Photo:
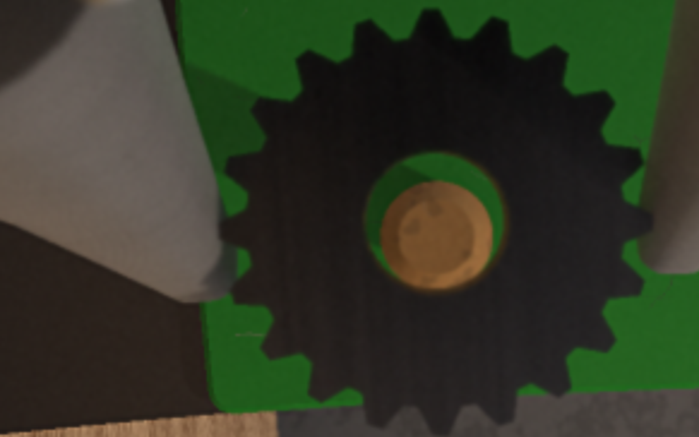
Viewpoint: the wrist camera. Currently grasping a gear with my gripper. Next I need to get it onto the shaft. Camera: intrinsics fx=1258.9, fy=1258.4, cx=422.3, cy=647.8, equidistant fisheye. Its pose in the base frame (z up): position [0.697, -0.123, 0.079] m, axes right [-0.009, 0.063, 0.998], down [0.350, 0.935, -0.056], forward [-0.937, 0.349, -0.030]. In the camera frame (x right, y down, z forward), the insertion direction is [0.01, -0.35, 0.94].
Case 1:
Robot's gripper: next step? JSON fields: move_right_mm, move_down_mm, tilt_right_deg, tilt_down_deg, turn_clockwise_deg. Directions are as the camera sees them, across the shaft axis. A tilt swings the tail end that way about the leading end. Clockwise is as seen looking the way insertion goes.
{"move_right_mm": 0.2, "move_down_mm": 2.0, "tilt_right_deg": -1, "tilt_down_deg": 0, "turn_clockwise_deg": 0}
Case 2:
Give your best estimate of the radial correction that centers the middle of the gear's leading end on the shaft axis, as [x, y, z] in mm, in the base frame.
[0.0, 2.0, 0.1]
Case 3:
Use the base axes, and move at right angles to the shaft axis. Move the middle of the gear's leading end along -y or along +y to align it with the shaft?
+y
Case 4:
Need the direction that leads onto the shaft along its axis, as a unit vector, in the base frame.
[-1.00, 0.00, 0.00]
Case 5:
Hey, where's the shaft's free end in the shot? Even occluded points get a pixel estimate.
(436, 237)
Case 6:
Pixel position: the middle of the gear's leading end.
(434, 221)
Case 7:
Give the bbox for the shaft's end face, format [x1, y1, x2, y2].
[398, 199, 474, 274]
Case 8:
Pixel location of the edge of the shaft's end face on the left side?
(398, 237)
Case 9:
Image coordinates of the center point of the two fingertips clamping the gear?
(437, 249)
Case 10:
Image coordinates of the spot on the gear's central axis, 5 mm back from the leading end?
(435, 222)
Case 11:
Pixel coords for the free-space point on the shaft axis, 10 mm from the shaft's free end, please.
(436, 240)
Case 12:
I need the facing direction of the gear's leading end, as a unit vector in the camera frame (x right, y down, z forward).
[-0.01, -0.35, 0.94]
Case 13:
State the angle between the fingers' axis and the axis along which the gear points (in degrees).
31°
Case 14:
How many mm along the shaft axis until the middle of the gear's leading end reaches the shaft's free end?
Can't tell exactly from nearly end-on: roughly 13 to 27 mm. A look from the side would help.
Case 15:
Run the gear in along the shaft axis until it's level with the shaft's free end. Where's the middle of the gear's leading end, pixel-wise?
(434, 218)
